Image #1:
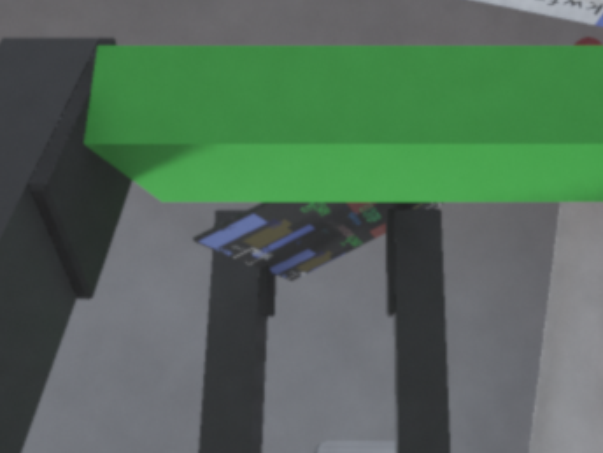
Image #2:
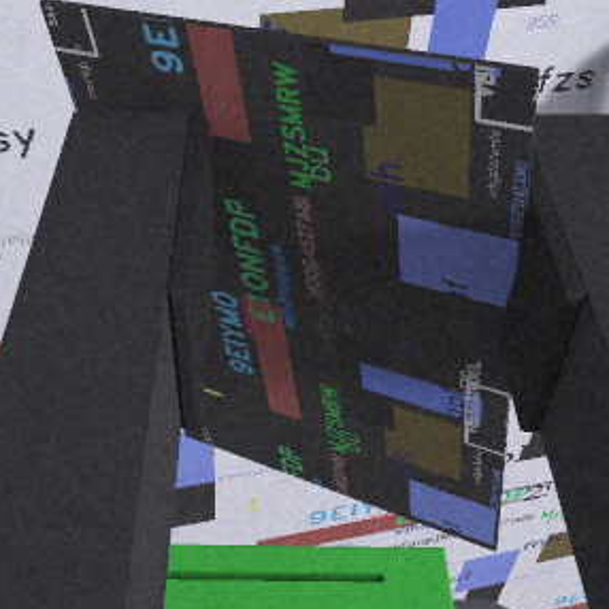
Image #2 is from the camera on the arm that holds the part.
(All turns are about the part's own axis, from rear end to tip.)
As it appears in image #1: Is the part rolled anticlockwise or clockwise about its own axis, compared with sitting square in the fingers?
Anticlockwise
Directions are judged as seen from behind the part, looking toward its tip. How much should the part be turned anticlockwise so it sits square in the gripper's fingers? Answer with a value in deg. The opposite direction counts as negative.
25
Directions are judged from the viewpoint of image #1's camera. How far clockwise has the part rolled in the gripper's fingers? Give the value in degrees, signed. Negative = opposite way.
-25
